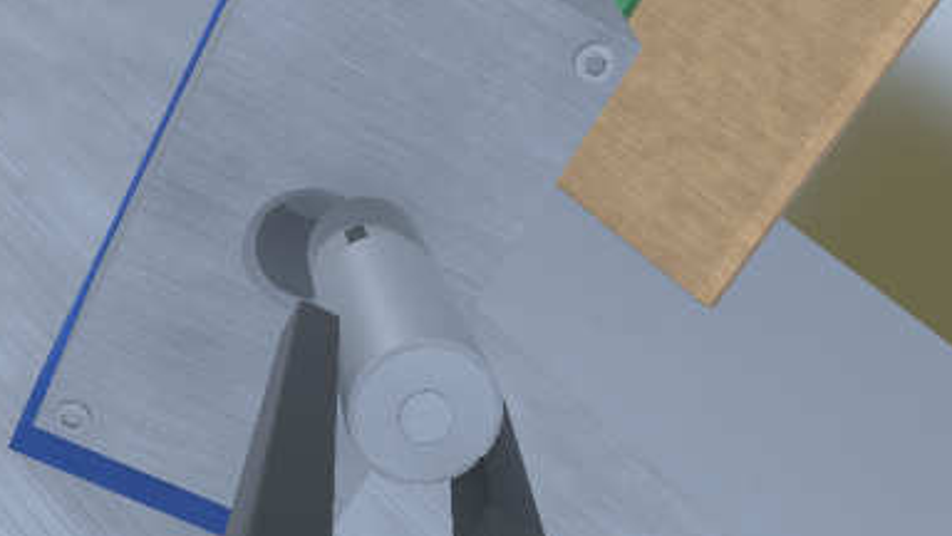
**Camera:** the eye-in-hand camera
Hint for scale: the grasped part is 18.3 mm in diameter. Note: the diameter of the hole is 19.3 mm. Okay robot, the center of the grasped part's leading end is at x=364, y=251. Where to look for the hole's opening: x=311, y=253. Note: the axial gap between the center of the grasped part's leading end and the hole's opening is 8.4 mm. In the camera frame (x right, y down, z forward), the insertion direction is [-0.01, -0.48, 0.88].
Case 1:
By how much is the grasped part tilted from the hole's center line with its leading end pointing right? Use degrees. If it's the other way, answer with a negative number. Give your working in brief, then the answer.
Leading end at x=364, y=251
50 mm back along its center line: x=407, y=366
If it were straight, that would be at x=362, y=421
The difference has a component of 40.9 px right
At about 7.95 px/mm, that's 40.9 / 7.95 = 5.1 mm
Its rear end leans asin(5.1 / 50) = 6° that way, so its leading end points left
Answer: -6
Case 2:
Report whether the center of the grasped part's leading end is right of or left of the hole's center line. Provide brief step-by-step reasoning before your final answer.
Leading end at x=364, y=251, hole at x=311, y=253
Gap along the axis ≈ 8.4 mm
Pushed straight in, it lands at x=365, y=229
Its miss has a component of 52.1 px right
Scale that way ≈ 6.03 px/mm
Offset = 52.1 / 6.03 = 8.6 mm
Answer: right
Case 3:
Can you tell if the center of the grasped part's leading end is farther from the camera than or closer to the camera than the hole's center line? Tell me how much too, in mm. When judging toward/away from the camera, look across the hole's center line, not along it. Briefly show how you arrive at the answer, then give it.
Leading end at x=364, y=251, hole at x=311, y=253
Gap along the axis ≈ 8.4 mm
Pushed straight in, it lands at x=365, y=229
Its miss has a component of 26.2 px closer to the camera
Scale that way ≈ 5.48 px/mm
Offset = 26.2 / 5.48 = 4.8 mm
Answer: closer, 4.8 mm
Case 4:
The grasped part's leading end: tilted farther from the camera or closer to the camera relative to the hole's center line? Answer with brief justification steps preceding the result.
Leading end at x=364, y=251
50 mm back along its center line: x=407, y=366
If it were straight, that would be at x=362, y=421
The difference has a component of 53.0 px closer to the camera
At about 6.81 px/mm, that's 53.0 / 6.81 = 7.8 mm
Its rear end leans asin(7.8 / 50) = 9° that way, so its leading end points farther from the camera
Answer: farther
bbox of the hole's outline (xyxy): [254, 200, 369, 304]
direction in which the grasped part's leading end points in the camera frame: [-0.12, -0.34, 0.93]
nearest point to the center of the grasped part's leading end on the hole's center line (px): x=309, y=275
